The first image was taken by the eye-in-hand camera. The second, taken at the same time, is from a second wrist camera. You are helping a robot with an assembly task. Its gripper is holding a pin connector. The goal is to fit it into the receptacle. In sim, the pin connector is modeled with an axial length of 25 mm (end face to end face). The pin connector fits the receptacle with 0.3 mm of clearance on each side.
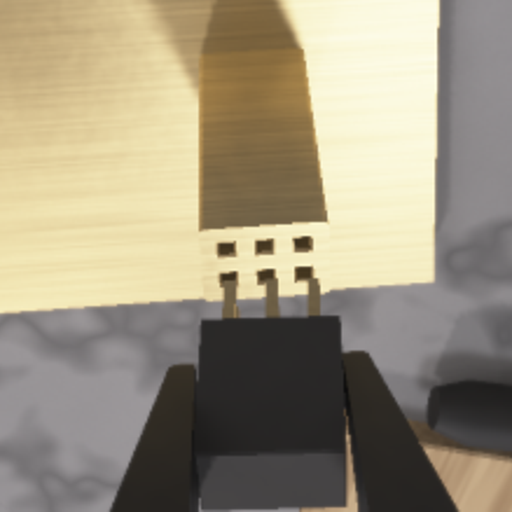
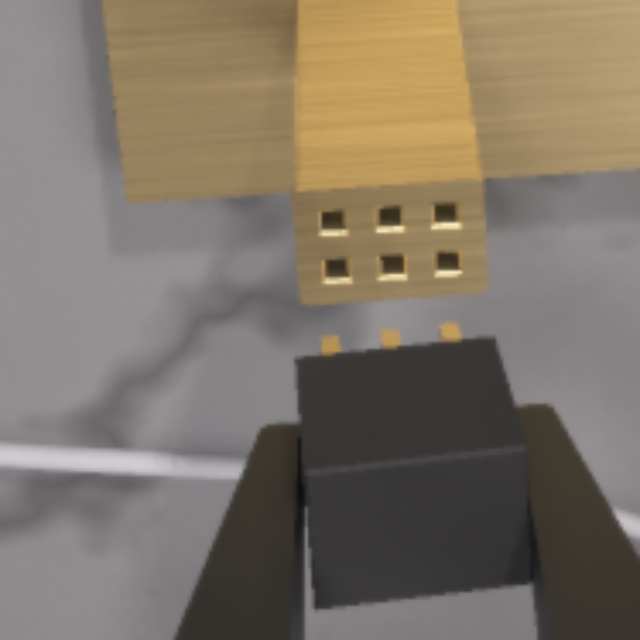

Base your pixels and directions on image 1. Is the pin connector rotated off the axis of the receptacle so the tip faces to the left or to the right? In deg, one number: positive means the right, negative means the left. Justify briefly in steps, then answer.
Tip at x=272, y=296
20 mm back along its center line: x=272, y=443
If it were straight, that would be at x=282, y=423
The difference has a component of 11.2 px to the left
At about 9.1 px/mm, that's 11.2 / 9.1 = 1.2 mm
Its back end leans asin(1.2 / 20) = 3° that way, so its tip points to the right
So: 3
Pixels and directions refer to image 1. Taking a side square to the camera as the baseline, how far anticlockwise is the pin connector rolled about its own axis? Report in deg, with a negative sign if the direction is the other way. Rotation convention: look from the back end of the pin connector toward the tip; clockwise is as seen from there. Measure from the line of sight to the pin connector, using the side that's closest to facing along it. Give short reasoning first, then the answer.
Across its tip, its midline runs from x=225, y=297 to x=320, y=294
Square to the camera, that would run from x=225, y=296 to x=320, y=296
So it's rolled about 3° anticlockwise
So: 3
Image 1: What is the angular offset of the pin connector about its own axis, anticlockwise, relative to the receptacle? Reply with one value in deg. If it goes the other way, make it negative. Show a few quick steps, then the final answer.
Across its tip, its midline runs from x=225, y=297 to x=320, y=294
Matched to the receptacle, that would run from x=225, y=297 to x=320, y=295
So it's rolled about 0°
So: 0
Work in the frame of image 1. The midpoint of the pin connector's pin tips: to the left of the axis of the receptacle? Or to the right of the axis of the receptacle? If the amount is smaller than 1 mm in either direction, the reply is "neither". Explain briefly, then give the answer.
Tip at x=272, y=296, receptacle at x=265, y=262
Gap along the axis ≈ 11.6 mm
Pushed straight in, it lands at x=268, y=235
Its miss has a component of 4.6 px to the right
Scale that way ≈ 7.53 px/mm
Offset = 4.6 / 7.53 = 0.6 mm
So: neither
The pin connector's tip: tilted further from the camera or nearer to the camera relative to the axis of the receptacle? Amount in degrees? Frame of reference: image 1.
10° nearer
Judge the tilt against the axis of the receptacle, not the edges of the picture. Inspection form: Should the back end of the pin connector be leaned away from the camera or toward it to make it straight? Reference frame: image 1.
The back end should be leaned 10° toward the camera.
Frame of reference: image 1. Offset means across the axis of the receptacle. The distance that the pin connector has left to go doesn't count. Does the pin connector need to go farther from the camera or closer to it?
Farther from the camera, by 4.5 mm.
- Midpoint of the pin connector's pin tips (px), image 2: x=391, y=365
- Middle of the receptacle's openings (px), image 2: x=390, y=243
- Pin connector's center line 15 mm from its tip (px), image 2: x=408, y=459
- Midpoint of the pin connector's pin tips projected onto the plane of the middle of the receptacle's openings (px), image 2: x=387, y=285
